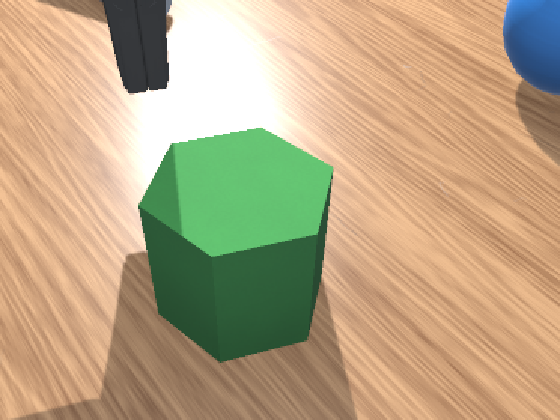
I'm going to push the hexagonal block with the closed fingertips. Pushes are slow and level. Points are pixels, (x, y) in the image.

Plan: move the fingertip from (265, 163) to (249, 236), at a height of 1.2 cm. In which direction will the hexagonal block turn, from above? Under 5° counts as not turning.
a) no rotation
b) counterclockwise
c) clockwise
a
